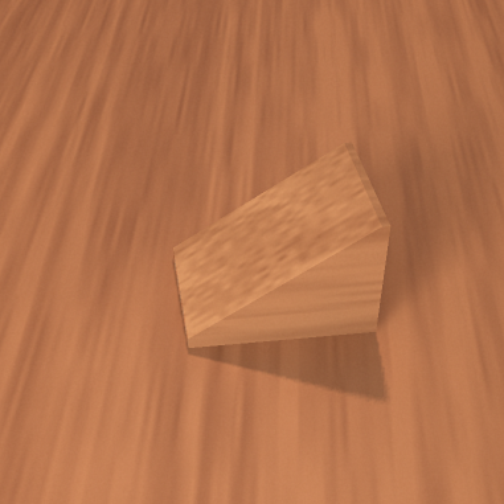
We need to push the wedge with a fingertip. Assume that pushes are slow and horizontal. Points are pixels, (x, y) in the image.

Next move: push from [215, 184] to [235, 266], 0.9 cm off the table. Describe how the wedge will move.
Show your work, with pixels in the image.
In the image, it goes mostly down.
The center of mass is at [296, 256]. Projected to the push's height, it's at [296, 263].
The push's line passes left of the center of mass.
Pushing down, left of the center of mass, turns it counterclockwise.
Answer: It slides, and turns counterclockwise by about 45° (seen from above).
